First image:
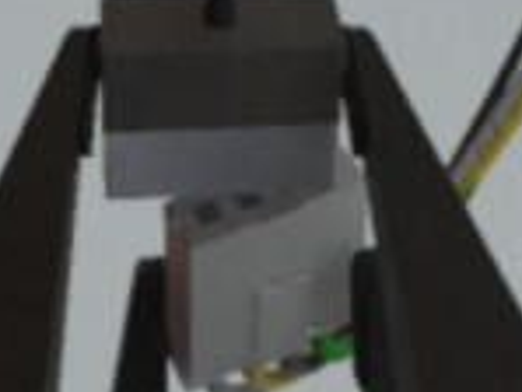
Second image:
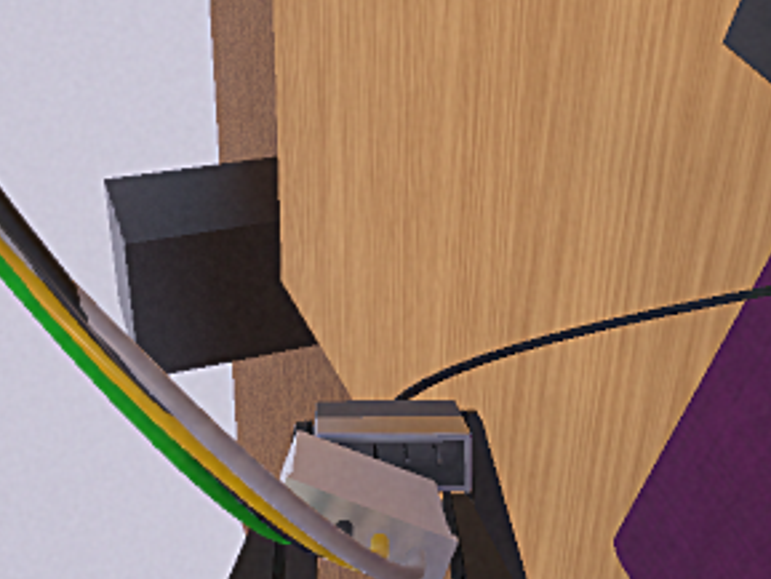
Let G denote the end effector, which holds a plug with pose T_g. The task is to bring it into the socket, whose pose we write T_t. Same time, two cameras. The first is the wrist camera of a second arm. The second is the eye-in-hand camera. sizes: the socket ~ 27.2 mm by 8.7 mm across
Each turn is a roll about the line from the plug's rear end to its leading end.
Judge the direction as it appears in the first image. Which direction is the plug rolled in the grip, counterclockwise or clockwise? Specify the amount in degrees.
counterclockwise, 22°

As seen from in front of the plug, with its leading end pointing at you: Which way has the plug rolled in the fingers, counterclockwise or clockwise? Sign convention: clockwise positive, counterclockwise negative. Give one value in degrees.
-22

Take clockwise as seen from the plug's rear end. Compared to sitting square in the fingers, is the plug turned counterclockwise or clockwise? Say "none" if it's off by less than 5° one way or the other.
clockwise

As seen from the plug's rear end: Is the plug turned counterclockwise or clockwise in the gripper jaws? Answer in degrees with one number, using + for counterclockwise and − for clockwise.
-22
